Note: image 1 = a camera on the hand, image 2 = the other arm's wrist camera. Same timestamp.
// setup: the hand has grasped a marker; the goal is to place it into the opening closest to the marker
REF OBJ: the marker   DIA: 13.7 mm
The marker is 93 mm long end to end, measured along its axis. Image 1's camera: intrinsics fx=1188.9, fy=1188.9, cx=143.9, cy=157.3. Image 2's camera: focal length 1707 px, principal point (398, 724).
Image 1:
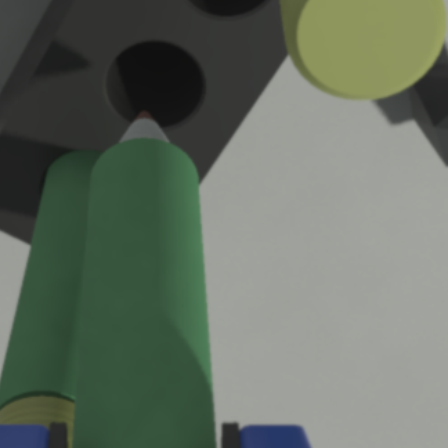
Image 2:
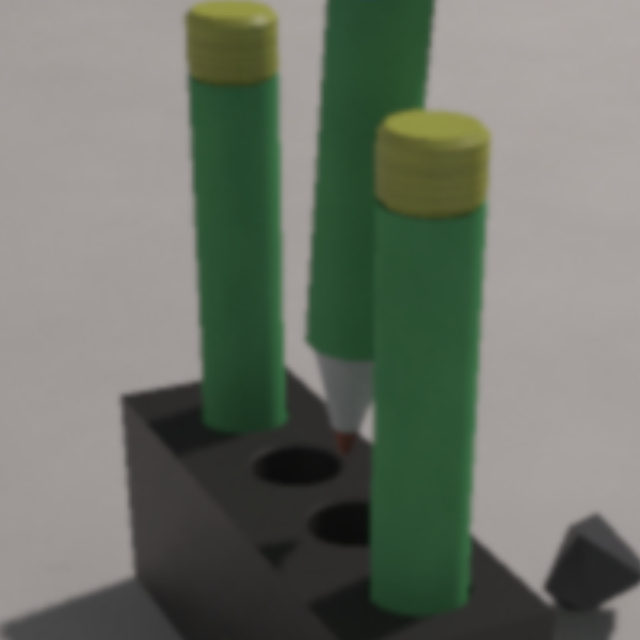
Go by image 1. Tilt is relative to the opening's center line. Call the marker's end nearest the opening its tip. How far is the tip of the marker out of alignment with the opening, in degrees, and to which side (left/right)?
3 degrees, left
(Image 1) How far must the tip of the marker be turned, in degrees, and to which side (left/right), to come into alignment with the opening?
3 degrees, right
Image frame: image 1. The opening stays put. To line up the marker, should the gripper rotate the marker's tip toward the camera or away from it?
Rotate the tip 3° away from the camera.
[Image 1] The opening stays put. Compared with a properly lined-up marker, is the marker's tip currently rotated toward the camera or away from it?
The tip is rotated 3° toward the camera.
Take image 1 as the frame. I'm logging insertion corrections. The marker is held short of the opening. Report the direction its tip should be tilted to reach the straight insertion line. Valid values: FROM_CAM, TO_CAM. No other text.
FROM_CAM
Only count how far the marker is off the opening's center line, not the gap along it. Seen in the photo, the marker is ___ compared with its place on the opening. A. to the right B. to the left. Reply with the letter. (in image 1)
B
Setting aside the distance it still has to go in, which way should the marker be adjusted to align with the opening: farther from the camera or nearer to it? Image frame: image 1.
Farther
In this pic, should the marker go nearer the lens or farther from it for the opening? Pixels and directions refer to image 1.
Farther
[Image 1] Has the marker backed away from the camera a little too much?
No
